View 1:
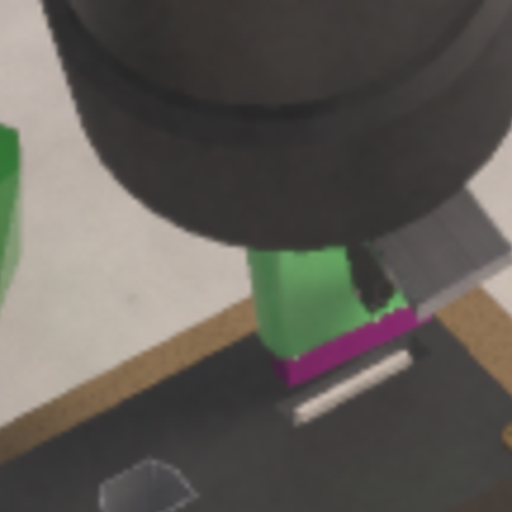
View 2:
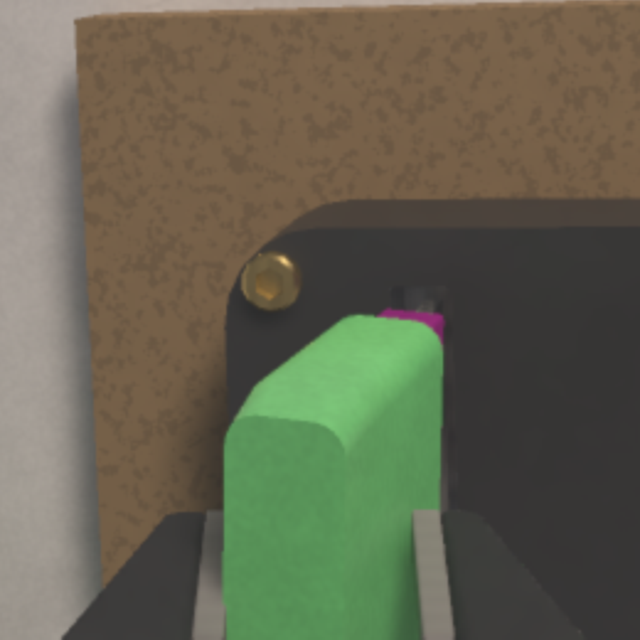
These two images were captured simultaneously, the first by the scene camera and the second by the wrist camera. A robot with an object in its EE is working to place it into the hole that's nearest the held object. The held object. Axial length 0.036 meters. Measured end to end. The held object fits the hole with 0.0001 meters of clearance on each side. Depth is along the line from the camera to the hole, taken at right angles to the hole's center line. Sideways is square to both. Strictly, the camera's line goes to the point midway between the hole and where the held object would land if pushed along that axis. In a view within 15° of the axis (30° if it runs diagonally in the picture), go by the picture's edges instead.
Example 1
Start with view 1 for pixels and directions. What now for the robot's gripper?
Swing the object's tail end 4° right and 6° toward the camera, pivoting on its leading end. Roll it 3° counterclockwise, as seen from its tail end. Then push it straight in.
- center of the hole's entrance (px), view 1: (353, 379)
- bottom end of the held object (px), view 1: (352, 344)
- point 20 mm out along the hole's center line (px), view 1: (351, 307)
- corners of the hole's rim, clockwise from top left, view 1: (275, 405), (411, 332), (431, 352), (294, 427)
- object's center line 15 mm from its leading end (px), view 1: (344, 284)
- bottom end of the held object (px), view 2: (410, 466)
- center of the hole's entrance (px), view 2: (425, 436)
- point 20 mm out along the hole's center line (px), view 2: (393, 502)
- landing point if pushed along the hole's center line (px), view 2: (425, 436)
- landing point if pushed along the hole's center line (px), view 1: (353, 379)

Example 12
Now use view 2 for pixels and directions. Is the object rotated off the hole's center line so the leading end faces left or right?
right

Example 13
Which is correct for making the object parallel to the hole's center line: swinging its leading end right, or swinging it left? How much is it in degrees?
6° left
